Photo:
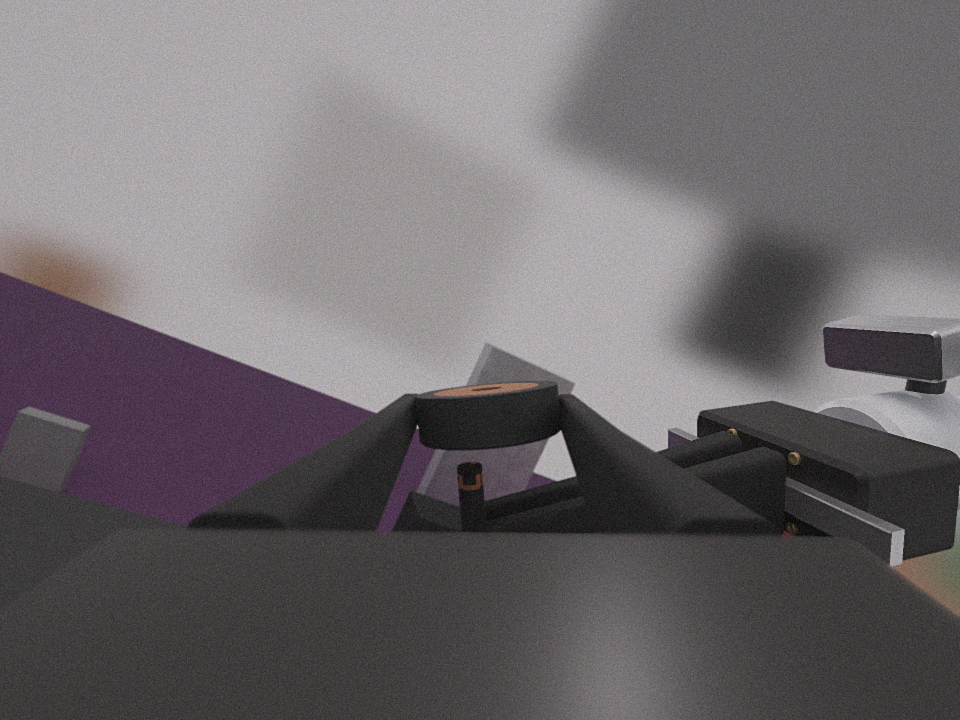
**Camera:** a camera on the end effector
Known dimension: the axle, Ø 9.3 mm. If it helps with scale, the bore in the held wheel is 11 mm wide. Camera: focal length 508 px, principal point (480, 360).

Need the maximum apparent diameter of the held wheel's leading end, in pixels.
142 px

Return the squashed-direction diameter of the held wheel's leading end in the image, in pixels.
25 px

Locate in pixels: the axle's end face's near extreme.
(469, 471)

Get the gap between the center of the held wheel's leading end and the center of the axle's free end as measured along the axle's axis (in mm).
12 mm

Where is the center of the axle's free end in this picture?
(469, 466)

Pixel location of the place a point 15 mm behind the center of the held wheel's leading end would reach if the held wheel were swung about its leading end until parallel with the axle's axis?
(487, 394)

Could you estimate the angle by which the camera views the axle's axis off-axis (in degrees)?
68.9°

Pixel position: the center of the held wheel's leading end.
(490, 435)

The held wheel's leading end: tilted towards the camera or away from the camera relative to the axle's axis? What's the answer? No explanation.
Towards

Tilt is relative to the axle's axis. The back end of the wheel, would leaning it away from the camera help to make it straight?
No

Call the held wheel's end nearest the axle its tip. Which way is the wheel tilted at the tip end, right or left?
Right

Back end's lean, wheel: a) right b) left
b

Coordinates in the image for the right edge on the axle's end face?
(482, 465)

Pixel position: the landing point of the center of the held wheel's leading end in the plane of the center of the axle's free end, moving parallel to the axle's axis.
(492, 467)

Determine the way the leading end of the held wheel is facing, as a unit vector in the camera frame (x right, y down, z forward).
[0.09, 1.00, 0.03]
